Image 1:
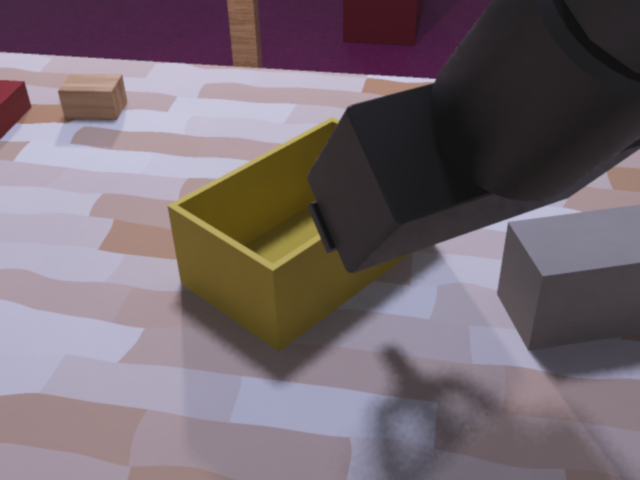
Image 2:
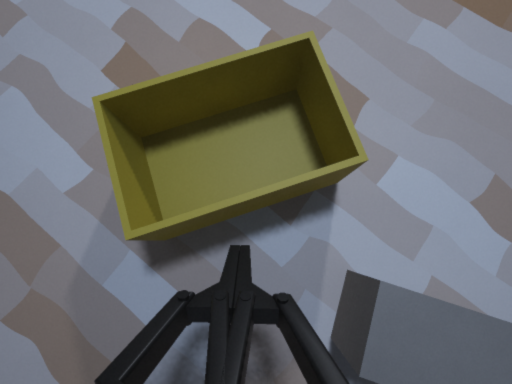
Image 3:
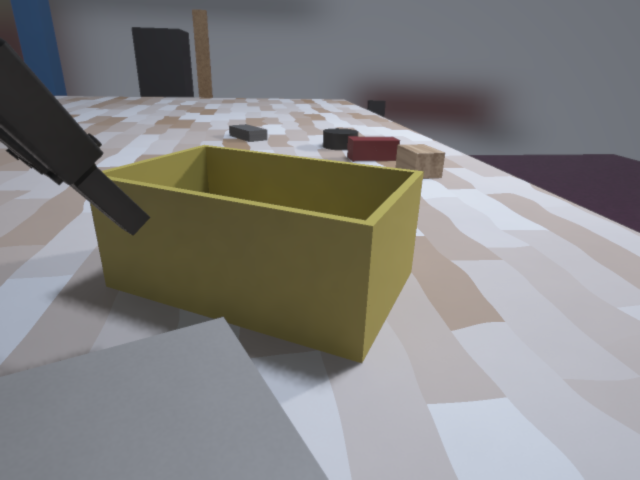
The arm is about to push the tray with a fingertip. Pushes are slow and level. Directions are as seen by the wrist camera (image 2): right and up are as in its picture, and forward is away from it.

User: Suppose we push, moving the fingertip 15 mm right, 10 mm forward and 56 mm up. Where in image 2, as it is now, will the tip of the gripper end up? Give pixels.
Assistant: (267, 150)

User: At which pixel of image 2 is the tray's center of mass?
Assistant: (232, 149)

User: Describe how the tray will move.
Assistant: It slides, and turns counterclockwise by about 20° (seen from above).
